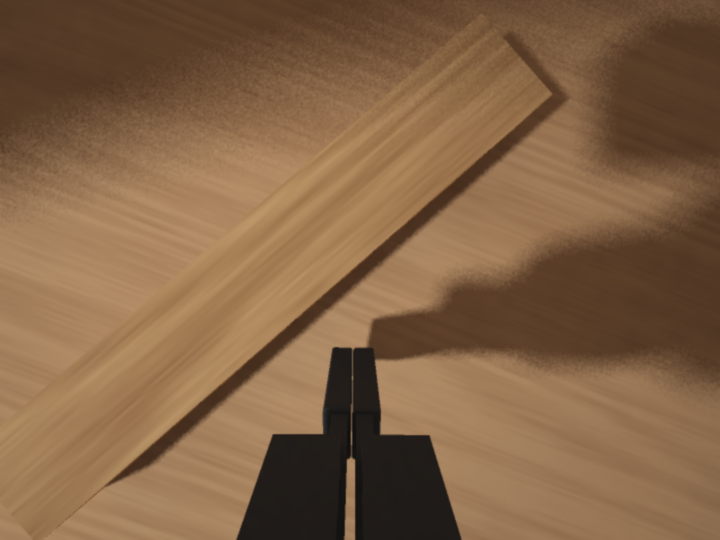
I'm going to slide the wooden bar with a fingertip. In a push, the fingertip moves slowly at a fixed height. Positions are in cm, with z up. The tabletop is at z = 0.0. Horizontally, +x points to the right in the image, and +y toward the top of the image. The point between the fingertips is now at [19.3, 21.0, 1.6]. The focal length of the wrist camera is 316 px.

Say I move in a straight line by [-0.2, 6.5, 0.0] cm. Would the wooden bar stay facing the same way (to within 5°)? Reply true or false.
false

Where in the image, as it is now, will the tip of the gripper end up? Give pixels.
[346, 181]

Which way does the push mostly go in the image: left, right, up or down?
up

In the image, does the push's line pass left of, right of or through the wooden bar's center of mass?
Right of it
